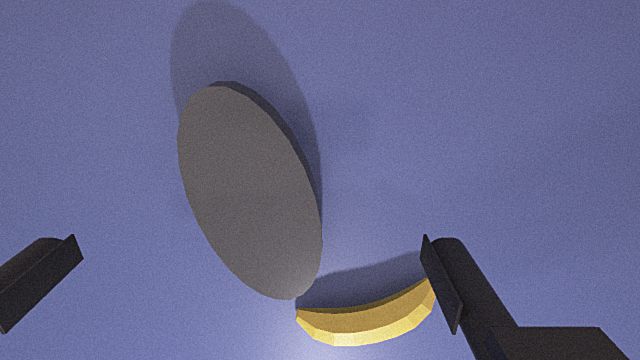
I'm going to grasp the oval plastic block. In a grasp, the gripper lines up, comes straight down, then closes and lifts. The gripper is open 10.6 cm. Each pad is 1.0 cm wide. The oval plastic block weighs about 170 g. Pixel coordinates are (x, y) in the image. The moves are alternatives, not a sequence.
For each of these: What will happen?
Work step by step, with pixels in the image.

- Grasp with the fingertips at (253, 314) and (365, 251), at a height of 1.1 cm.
Way in: clear.
The fingers overlap it by 0.9 cm from their tips.
They meet a corner or a slope.
That's too steep for friction to hold.
Answer: It slips out as the fingers close.

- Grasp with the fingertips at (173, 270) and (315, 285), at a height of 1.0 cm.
Way in: clear.
The fingers overlap it by 1.0 cm from their tips.
They meet a corner or a slope.
That's too steep for friction to hold.
Answer: It slips out as the fingers close.

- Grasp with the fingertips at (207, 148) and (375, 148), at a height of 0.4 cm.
Way in: a finger hits the oval plastic block at (196, 150).
Answer: A finger hits the oval plastic block on the way in.

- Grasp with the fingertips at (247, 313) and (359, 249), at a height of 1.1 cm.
Way in: clear.
The fingers overlap it by 0.9 cm from their tips.
They meet a corner or a slope.
That's too steep for friction to hold.
Answer: It slips out as the fingers close.

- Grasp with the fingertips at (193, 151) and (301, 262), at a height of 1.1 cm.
Way in: a finger hits the oval plastic block at (192, 151).
Answer: A finger hits the oval plastic block on the way in.
